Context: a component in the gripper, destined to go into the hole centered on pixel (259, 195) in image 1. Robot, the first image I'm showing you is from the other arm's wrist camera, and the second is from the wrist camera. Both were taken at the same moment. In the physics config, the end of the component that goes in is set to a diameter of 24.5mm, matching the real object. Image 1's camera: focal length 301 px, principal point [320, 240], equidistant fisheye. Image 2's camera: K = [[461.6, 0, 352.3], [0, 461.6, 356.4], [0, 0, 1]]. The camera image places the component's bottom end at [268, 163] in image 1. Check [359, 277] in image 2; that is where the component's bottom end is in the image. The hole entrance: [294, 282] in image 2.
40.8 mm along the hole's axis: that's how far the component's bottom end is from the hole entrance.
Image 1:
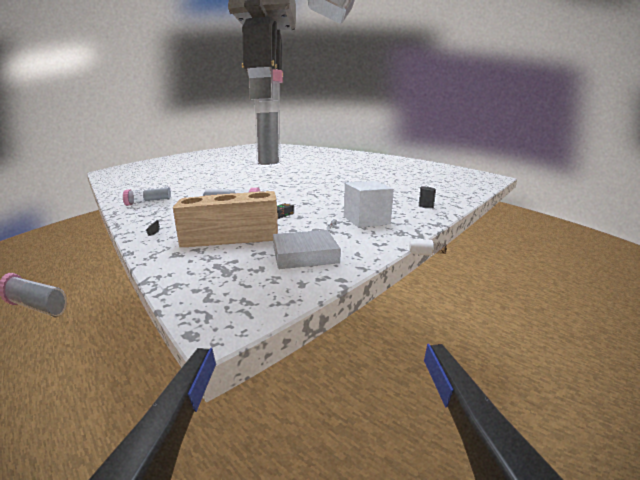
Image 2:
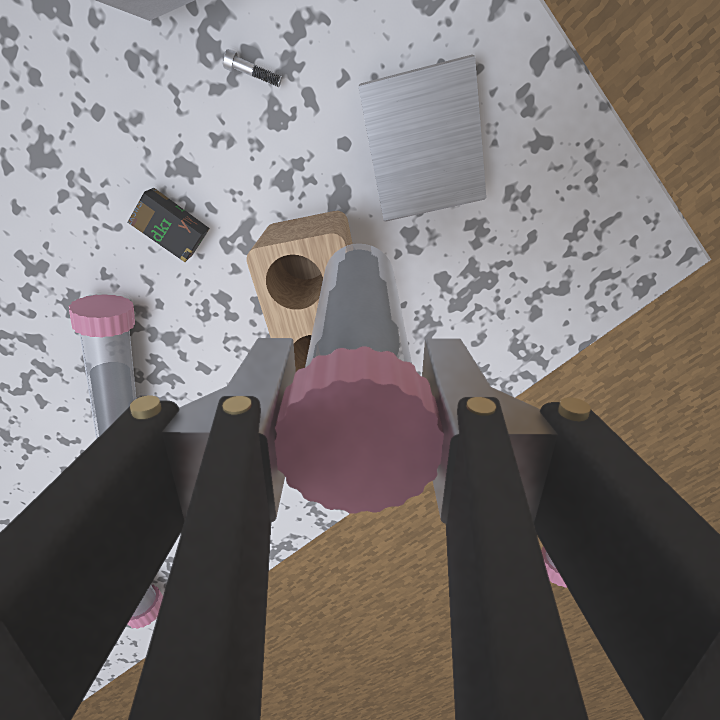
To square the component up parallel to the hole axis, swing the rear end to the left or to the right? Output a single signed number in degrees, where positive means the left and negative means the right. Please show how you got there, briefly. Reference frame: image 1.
Tip at [268, 163]
50 mm back along its center line: [267, 113]
If it were straight, that would be at [267, 113]
The difference has a component of 0.0 px to the left
At about 1.02 px/mm, that's 0.0 / 1.02 = 0.0 mm
Its rear end leans asin(0.0 / 50) = 0° that way
=> 0
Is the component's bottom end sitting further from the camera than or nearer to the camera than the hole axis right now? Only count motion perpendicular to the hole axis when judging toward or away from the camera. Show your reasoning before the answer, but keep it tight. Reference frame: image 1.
Image 1: tip at [268, 163], hole at [259, 195]
Image 2: tip at [359, 277], hole at [294, 282]
Let g be the gap along the axis, d the offset away from image 1's camera, and s the offset to the right in image 1
s ≈ 11.4 mm
In image 1 it looks 31.9 mm out along the axis: 0.97 g + 0.24 d = 31.9
In image 2 it looks 20.4 mm across the axis (right is positive): -0.84 d - 0.54 s = 20.4
Solving: g = 40.7 mm, d = -31.6 mm
=> nearer
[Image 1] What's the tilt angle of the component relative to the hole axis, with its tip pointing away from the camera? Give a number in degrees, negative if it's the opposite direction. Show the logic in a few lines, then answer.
If it were straight, the component would be seen about 82° from end-on
It's seen about 82° from end-on
Its rear end leans 82 - 82 = 0°
=> 0
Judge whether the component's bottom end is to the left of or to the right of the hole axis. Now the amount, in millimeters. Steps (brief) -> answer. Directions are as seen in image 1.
Tip at [268, 163], hole at [259, 195]
Gap along the axis ≈ 40.8 mm
Pushed straight in, it lands at [270, 202]
Its miss has a component of 10.4 px to the right
Scale that way ≈ 0.92 px/mm
Offset = 10.4 / 0.92 = 11.3 mm
=> 11.3 mm right
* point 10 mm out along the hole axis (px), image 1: [258, 186]
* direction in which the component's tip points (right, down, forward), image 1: [0.00, 0.92, 0.39]
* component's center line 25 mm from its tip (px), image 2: [359, 304]
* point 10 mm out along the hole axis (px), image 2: [291, 290]
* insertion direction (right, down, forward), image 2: [0.01, -0.49, 0.87]
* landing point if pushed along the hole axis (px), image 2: [359, 245]
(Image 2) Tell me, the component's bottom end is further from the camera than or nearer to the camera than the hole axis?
nearer
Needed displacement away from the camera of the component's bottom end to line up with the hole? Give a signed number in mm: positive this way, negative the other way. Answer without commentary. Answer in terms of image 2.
22.9
